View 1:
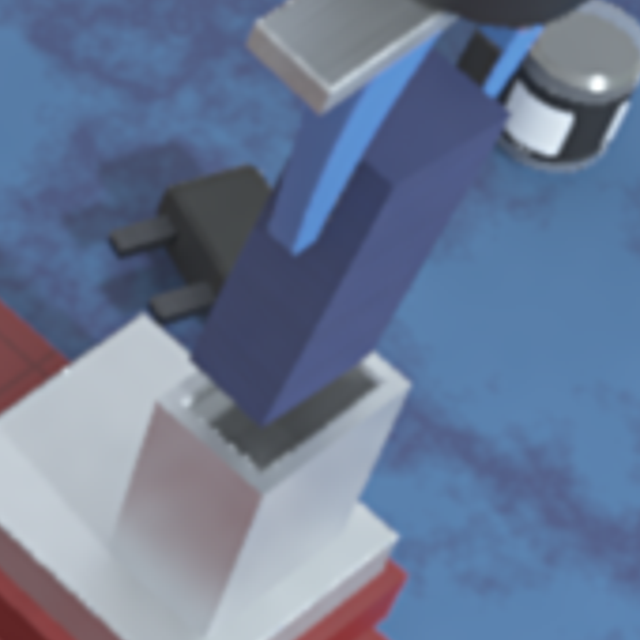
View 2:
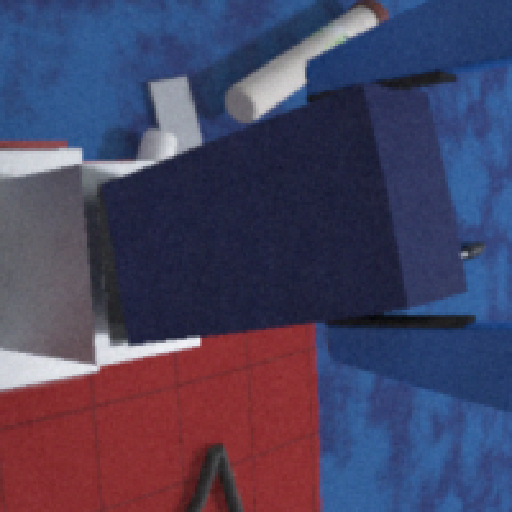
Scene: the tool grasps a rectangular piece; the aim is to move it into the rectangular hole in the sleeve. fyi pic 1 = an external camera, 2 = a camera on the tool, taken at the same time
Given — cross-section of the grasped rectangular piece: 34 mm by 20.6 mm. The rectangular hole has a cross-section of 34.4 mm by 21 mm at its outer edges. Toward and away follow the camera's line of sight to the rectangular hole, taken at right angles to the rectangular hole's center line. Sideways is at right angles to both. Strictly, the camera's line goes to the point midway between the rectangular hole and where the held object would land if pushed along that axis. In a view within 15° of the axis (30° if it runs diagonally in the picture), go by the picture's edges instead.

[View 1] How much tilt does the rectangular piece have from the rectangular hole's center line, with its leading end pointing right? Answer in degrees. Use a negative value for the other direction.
-6

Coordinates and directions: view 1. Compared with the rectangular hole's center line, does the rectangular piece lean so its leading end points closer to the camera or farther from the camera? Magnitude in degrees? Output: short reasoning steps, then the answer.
Leading end at (279, 357)
50 mm back along its center line: (378, 176)
If it were straight, that would be at (345, 186)
The difference has a component of 22.2 px farther from the camera
At about 4.12 px/mm, that's 22.2 / 4.12 = 5.4 mm
Its rear end leans asin(5.4 / 50) = 6° that way, so its leading end points closer to the camera
Answer: 6 degrees closer

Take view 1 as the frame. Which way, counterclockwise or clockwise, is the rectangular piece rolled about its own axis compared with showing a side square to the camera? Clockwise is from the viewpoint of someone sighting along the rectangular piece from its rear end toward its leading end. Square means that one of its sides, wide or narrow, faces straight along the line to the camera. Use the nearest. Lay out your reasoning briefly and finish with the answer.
Across its leading end, its midline runs from (242, 324) to (316, 391)
Square to the camera, that would run from (232, 334) to (325, 381)
So it's rolled about 21° clockwise
Answer: Clockwise

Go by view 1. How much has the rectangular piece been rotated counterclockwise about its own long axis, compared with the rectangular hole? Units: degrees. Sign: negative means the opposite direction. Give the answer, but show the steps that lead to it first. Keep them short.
Across its leading end, its midline runs from (242, 324) to (316, 391)
Matched to the rectangular hole, that would run from (242, 324) to (316, 391)
So it's rolled about 0°
Answer: 0

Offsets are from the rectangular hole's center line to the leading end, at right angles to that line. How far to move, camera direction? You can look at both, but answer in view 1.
1.6 mm toward the camera.

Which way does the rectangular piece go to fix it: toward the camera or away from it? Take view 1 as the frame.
Toward the camera, 1.6 mm.

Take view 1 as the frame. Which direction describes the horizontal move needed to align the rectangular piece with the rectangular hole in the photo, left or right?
Right
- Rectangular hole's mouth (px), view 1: (283, 392)
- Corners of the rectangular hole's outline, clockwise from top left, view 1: (187, 402), (304, 317), (379, 381), (262, 469)
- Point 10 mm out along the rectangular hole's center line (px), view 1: (296, 361)
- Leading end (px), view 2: (152, 260)
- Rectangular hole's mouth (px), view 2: (143, 258)
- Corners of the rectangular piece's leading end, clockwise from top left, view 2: (101, 183), (173, 181), (200, 332), (128, 346)
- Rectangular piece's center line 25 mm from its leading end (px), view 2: (237, 239)
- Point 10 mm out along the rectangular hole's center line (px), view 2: (173, 258)
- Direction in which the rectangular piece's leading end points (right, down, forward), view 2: [-0.55, 0.19, 0.82]
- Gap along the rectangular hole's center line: 7.5 mm
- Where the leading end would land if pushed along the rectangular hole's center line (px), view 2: (131, 260)
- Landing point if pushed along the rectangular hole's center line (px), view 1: (270, 381)
